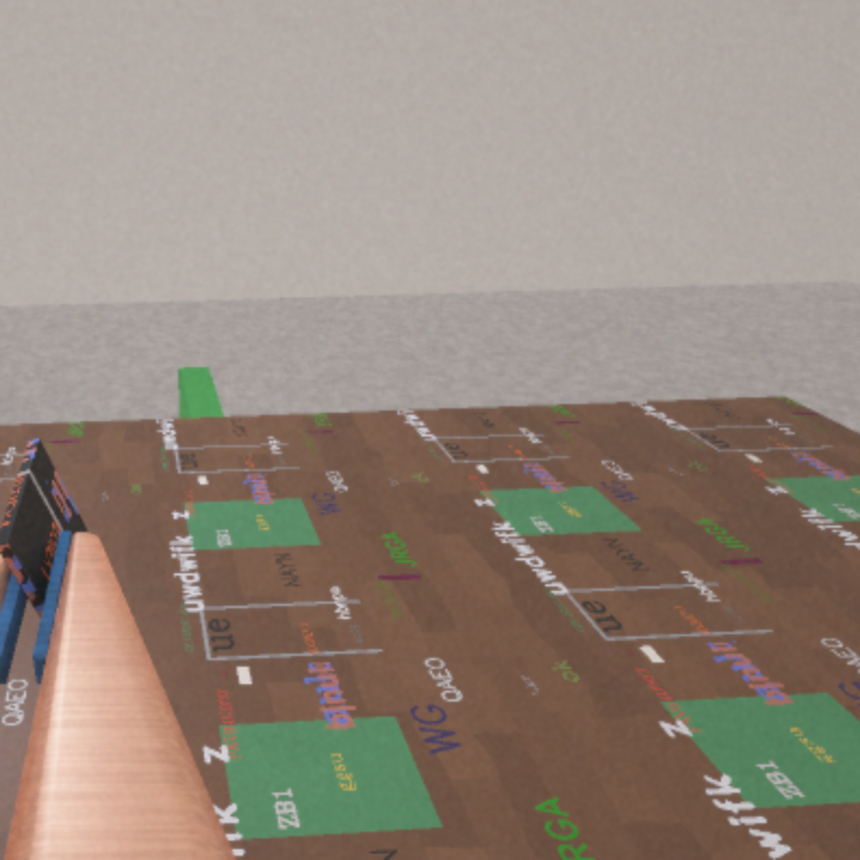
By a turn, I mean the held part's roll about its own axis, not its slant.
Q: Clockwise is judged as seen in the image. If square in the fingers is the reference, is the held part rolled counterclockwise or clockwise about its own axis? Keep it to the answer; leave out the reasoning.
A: Counterclockwise
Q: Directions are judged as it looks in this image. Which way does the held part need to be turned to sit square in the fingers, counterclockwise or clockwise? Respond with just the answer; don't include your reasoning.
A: Clockwise
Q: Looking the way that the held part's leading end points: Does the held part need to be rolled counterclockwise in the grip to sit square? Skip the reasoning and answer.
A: No
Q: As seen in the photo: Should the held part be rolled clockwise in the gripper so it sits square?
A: Yes
